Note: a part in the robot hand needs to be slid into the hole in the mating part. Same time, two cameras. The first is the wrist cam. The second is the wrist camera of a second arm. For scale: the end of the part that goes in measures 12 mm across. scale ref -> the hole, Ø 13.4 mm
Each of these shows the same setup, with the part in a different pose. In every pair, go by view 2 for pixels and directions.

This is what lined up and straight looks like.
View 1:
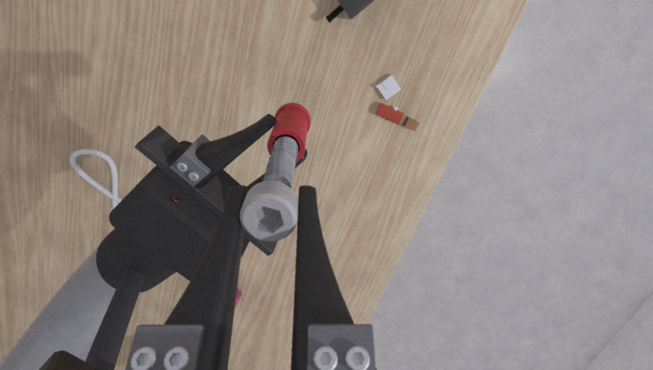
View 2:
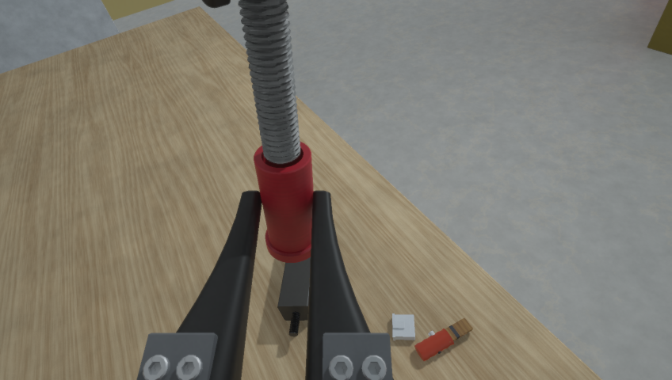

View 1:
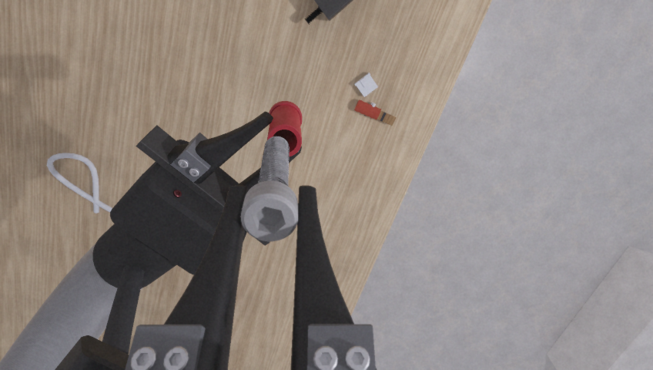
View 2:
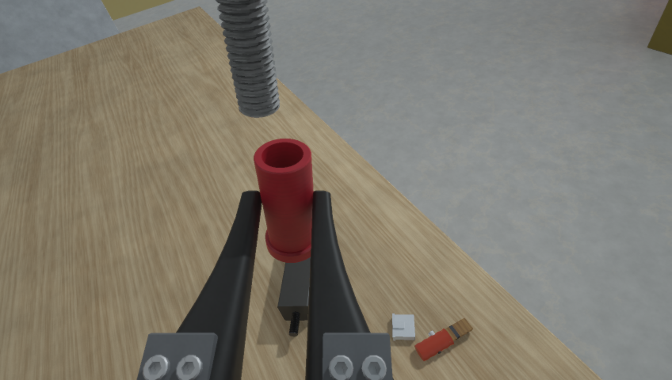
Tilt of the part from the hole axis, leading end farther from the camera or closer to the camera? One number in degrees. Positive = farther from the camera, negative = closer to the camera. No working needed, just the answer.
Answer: 0

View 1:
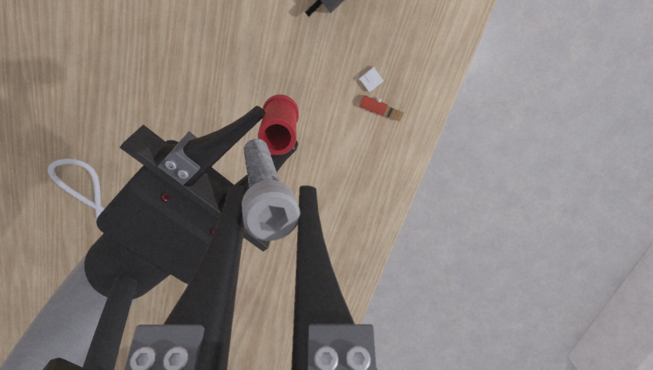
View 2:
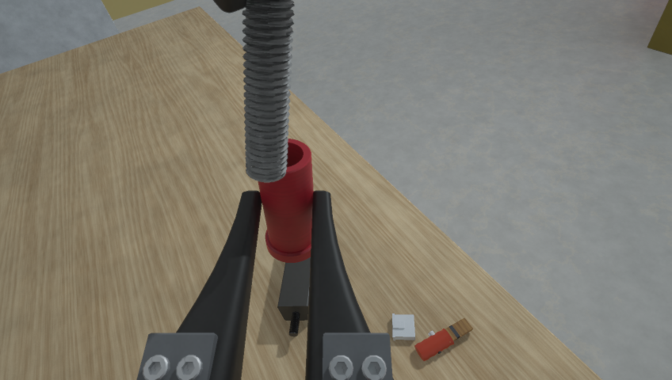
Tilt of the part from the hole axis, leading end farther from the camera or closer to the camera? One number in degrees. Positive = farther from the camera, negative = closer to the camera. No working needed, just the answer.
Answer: -6

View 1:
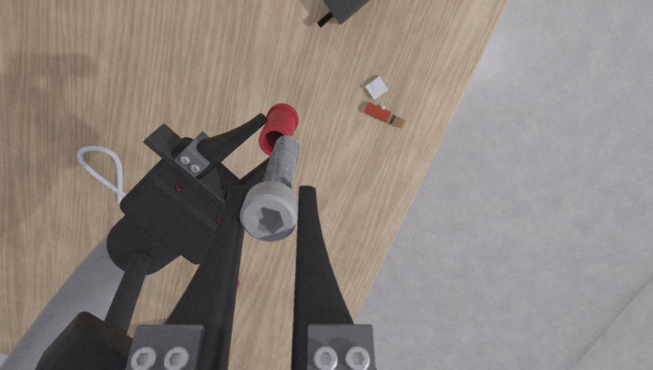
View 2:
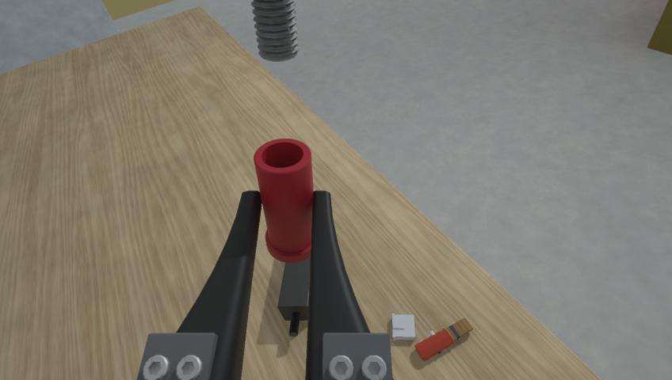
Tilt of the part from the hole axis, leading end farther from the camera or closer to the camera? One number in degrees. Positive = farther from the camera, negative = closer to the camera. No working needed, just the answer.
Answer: 1

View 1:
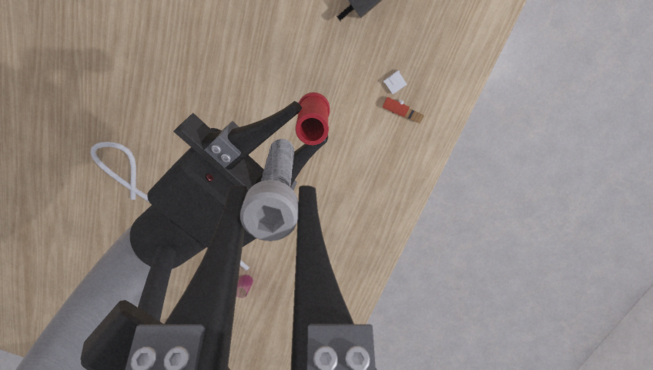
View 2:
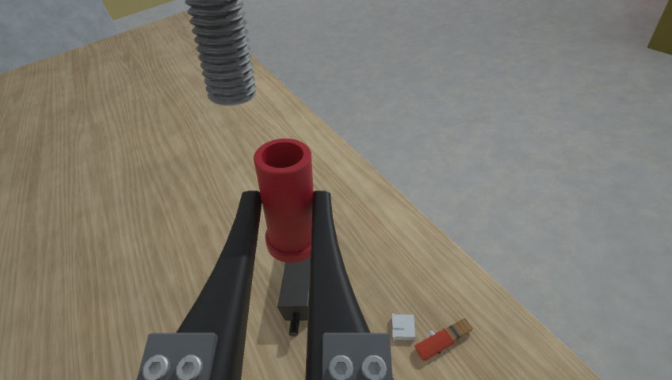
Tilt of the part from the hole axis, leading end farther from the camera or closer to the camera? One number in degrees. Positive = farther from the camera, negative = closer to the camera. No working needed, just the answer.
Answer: -2

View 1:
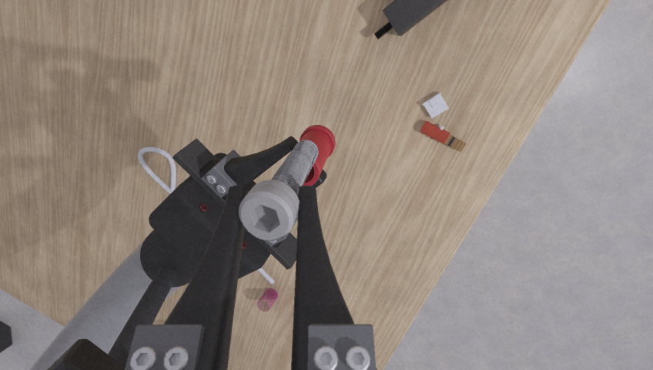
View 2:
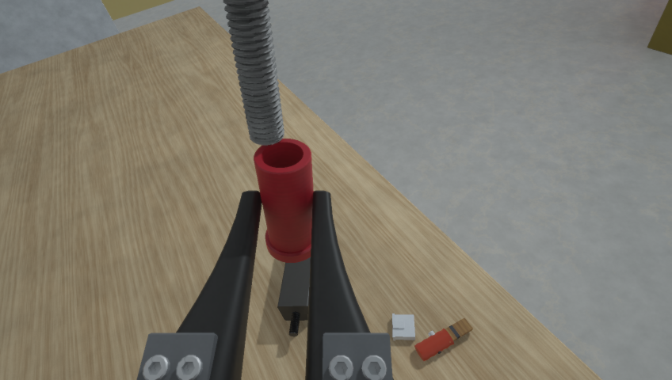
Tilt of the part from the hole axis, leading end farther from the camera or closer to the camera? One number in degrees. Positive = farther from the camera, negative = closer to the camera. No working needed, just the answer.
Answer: -1
